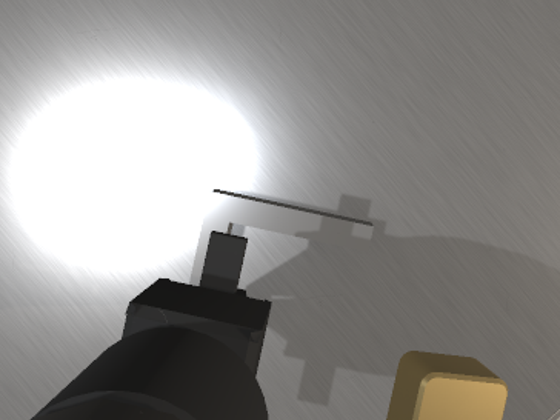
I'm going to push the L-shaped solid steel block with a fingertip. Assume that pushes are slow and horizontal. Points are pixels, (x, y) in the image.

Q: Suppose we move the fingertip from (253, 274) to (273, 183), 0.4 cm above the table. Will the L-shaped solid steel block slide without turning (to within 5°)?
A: Yes

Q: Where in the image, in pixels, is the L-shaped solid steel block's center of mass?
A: (260, 236)

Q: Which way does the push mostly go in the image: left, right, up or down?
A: up
